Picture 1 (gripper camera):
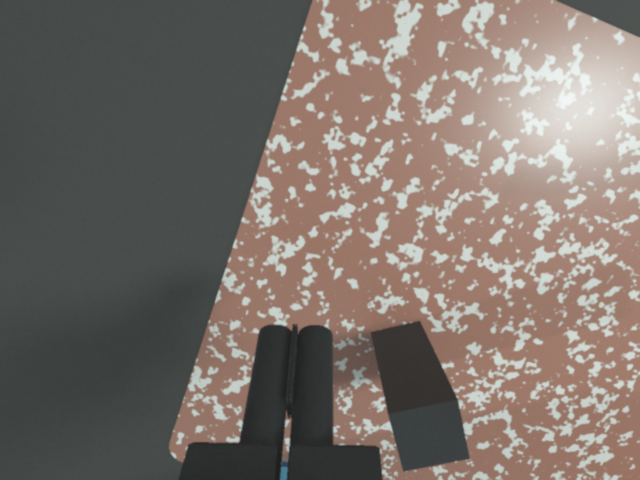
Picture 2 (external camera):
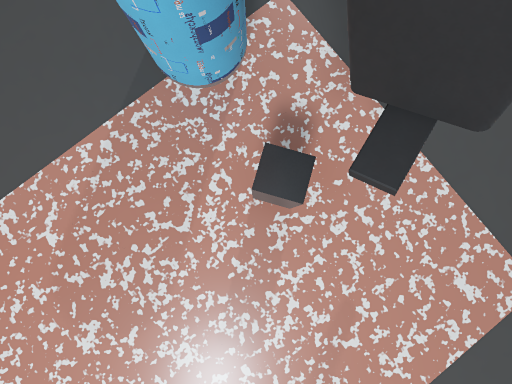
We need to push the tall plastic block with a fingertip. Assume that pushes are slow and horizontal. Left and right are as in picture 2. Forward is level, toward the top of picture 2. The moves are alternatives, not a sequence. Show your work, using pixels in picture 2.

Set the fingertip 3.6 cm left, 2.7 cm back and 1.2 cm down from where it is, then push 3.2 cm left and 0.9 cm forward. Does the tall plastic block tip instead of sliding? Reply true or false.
Center of mass: (279, 180)
Path: (340, 190) to (280, 173)
The push is 5.6 cm up, and the edge of the base is 1.4 cm past the center of mass.
Tipping takes table friction over about 0.2, and most tables have more.
Answer: true

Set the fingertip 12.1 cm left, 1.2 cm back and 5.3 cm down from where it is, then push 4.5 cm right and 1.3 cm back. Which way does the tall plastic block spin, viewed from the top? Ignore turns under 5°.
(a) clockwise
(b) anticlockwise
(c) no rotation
Center of mass: (279, 180)
Path: (199, 175) to (264, 194)
Looking along the push, its line passes 1.0 cm right of the center of mass.
Pushing on the right turns it counterclockwise.
Answer: b
